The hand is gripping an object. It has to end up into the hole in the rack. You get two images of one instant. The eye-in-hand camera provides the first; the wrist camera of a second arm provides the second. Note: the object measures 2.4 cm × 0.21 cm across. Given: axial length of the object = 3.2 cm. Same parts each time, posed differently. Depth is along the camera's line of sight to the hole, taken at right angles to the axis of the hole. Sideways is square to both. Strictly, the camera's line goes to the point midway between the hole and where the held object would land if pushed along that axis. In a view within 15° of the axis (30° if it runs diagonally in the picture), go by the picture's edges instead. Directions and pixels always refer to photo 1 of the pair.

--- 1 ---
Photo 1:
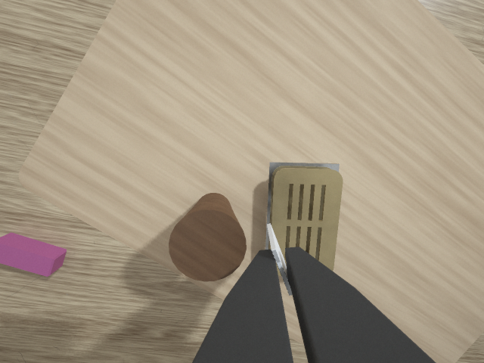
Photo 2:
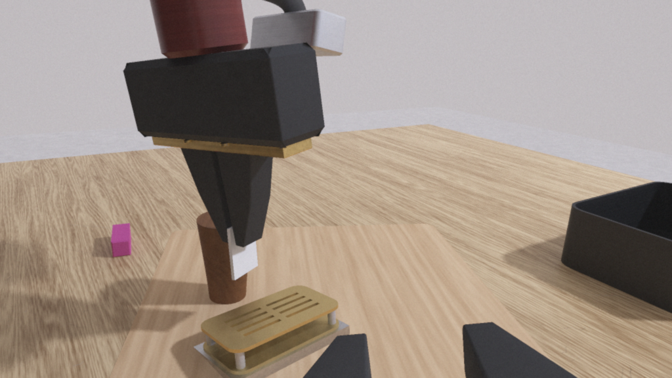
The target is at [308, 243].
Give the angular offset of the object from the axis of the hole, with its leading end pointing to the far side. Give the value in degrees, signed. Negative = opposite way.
0

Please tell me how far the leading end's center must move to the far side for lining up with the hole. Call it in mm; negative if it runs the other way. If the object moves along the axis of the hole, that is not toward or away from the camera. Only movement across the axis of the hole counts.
19.0

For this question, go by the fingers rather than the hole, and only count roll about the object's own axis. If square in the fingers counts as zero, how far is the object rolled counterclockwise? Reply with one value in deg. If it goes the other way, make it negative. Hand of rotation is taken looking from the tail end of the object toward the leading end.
14

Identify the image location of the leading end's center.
[275, 241]

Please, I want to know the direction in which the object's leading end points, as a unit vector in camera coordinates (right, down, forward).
[0.04, -0.18, 0.98]

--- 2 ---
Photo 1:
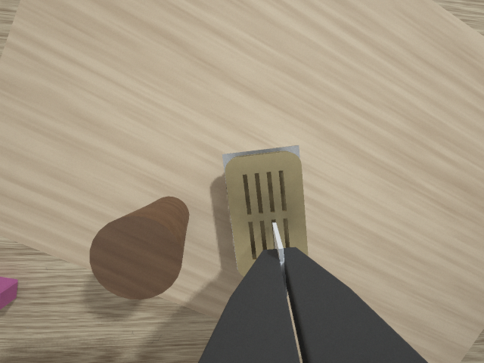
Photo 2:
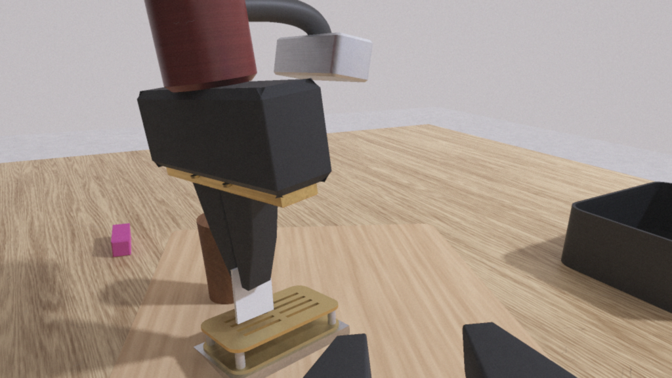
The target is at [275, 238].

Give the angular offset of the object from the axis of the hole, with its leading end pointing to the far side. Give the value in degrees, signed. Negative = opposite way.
0

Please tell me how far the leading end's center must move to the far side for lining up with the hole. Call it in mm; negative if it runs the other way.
0.0

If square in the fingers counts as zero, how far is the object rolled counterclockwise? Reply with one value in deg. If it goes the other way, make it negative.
0

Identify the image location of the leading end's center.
[276, 241]

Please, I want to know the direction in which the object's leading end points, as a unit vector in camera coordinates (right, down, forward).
[0.04, -0.18, 0.98]

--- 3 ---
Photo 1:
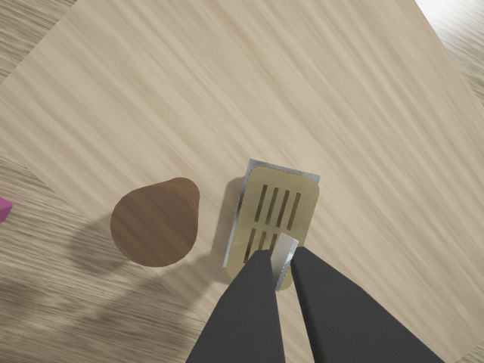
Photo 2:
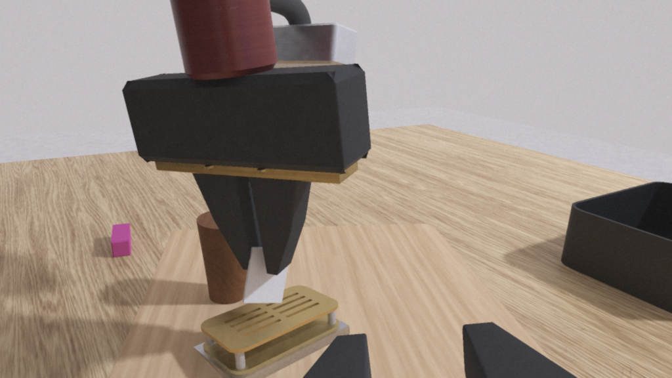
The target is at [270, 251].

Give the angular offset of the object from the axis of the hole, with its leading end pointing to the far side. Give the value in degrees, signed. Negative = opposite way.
15

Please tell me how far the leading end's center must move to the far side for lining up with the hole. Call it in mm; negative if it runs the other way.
4.6

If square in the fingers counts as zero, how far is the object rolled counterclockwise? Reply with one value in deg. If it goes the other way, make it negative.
-30

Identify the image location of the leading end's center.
[274, 252]

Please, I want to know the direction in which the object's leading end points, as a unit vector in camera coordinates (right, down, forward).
[-0.03, 0.12, 0.99]

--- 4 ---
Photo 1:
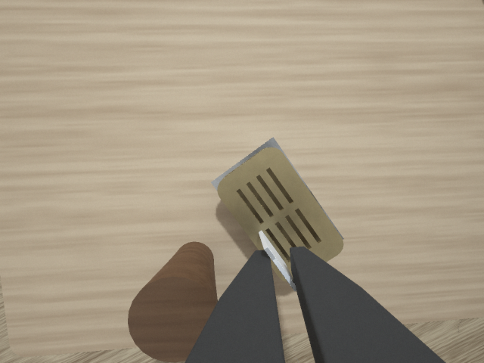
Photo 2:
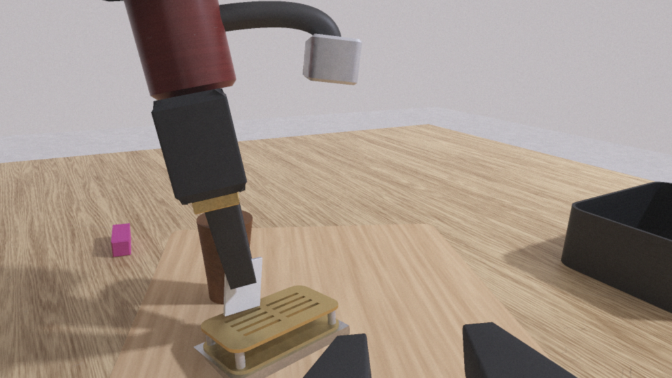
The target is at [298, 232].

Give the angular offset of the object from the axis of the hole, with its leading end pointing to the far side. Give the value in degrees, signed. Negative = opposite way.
6

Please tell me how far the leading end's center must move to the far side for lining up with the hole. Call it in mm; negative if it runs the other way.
-2.9

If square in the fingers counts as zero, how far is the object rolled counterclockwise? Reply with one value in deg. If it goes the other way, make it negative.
30

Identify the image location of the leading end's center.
[271, 247]

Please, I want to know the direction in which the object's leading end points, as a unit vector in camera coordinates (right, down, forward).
[0.00, -0.02, 1.00]
